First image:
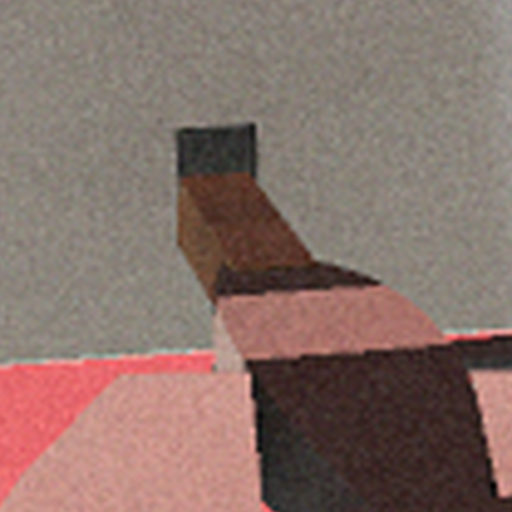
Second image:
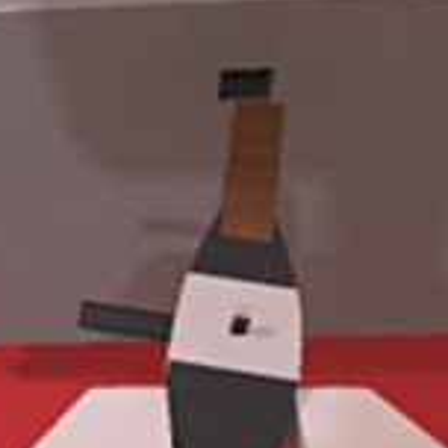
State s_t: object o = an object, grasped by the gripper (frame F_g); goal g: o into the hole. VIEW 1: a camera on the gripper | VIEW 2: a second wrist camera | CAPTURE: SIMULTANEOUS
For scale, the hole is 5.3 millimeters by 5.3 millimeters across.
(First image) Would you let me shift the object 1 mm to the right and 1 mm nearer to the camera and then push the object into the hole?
Not yet. Swing the object's rear end 10° to the left and 2° nearer to the camera, pivoting on its tip. Roll it 4° anticlockwise, as seen from its rear end. Then make that move, and slide it straight in.

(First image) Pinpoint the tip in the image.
(212, 207)

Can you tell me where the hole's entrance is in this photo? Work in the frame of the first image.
(217, 164)

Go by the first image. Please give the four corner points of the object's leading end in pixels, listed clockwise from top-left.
(177, 175), (248, 171), (246, 238), (177, 243)

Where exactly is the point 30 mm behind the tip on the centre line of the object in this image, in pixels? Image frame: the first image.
(358, 427)

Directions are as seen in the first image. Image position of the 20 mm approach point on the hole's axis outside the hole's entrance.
(241, 284)

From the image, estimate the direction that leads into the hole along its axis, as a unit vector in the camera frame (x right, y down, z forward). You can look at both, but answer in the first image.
[0.00, -0.25, 0.97]

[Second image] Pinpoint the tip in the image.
(257, 112)

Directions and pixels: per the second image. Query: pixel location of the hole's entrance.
(245, 84)

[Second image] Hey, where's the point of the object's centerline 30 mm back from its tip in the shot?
(226, 403)

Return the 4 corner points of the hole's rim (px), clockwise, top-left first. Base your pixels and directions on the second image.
(220, 70), (274, 68), (269, 98), (218, 100)

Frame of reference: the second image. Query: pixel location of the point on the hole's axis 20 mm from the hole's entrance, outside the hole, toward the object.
(263, 262)

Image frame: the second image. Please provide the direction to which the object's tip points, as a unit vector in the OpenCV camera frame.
[0.17, -0.85, 0.50]

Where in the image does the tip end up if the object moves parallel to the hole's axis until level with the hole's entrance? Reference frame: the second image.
(253, 76)

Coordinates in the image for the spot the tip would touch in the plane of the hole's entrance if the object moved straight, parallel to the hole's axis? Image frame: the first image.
(208, 184)

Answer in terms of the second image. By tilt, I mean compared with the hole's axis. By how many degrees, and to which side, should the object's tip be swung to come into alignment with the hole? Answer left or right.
10 degrees, left

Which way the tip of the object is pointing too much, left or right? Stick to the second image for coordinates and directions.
It points too much to the right.
